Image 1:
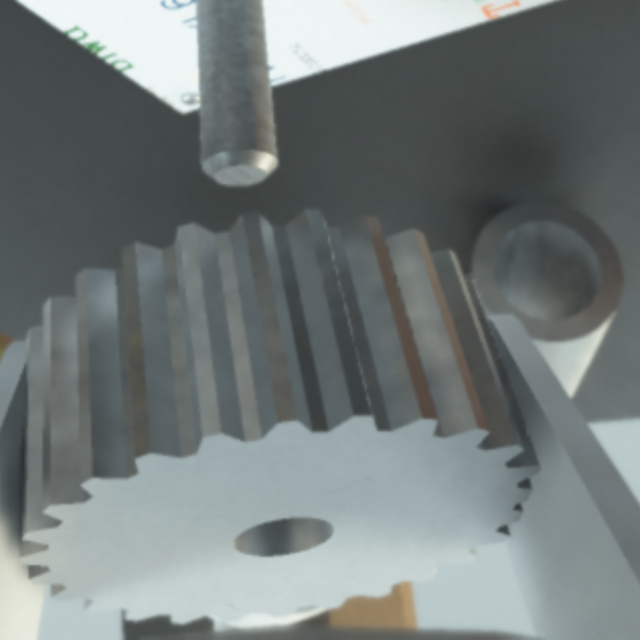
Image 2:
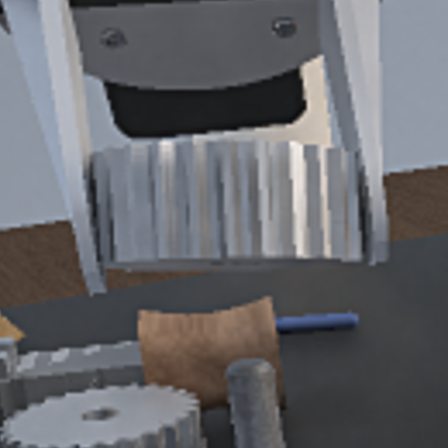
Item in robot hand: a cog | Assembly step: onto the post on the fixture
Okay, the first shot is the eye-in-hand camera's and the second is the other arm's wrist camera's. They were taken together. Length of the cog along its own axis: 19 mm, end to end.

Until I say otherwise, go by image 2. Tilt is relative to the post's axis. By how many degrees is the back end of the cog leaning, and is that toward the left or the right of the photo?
5°, toward the right.
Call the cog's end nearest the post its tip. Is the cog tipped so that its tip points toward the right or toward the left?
Its tip points toward the left.
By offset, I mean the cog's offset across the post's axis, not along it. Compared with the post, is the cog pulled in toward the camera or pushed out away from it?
Pulled in
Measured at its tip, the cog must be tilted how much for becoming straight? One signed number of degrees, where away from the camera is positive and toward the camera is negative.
+15°
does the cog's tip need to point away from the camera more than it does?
yes
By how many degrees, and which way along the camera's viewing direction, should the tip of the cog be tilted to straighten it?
15° away from the camera
